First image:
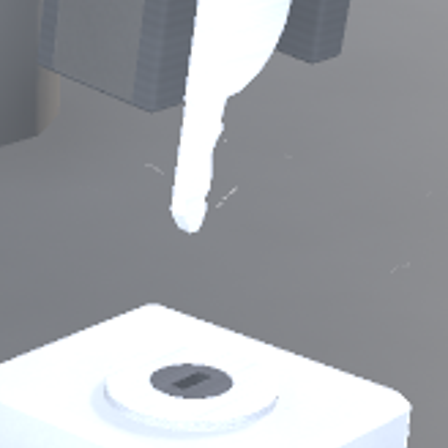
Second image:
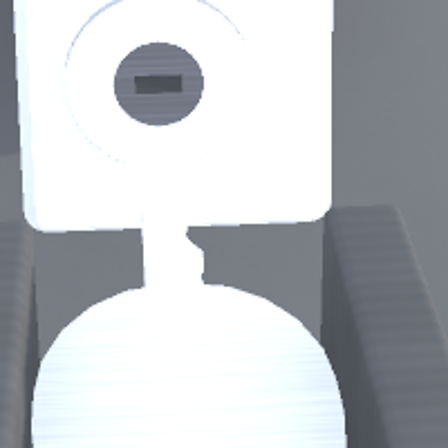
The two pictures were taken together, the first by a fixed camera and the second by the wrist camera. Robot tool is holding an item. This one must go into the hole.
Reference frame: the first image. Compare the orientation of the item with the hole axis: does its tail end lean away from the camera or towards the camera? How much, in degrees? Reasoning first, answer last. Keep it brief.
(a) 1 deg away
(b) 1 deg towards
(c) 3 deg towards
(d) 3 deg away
If it were straight, the item would be seen about 70° from end-on
It's seen about 67° from end-on
Its tail end leans 70 - 67 = 3° towards the camera, so its tip points away from the camera
Answer: c
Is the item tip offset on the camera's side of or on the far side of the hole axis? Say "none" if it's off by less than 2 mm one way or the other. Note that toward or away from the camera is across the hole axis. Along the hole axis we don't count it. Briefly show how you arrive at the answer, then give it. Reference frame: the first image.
The first image: tip at [188, 228], hole at [191, 381]
The second image: tip at [166, 168], hole at [158, 84]
Let g be the gap along the axis, d the offset away from the first image's camera, and s the offset to the right in the first image
s ≈ -1.5 mm
In the first image it looks 21.0 mm out along the axis: 0.91 g + 0.41 d = 21.0
In the second image it looks 0.1 mm across the axis (right is positive): 0.81 d + 0.59 s = 0.1
Solving: g = 22.5 mm, d = 1.2 mm
Answer: none
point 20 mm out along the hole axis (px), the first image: [198, 249]
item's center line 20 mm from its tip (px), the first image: [208, 89]
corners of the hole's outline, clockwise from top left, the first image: [170, 384], [198, 372], [212, 377], [184, 390]
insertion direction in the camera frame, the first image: [-0.02, 0.87, 0.50]
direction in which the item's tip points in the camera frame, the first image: [-0.10, 0.83, 0.56]
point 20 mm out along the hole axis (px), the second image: [165, 171]
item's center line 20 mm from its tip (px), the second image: [177, 307]
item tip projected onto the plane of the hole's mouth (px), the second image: [158, 70]
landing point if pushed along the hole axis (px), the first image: [180, 377]
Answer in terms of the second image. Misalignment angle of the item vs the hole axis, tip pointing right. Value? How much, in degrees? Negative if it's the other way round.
0
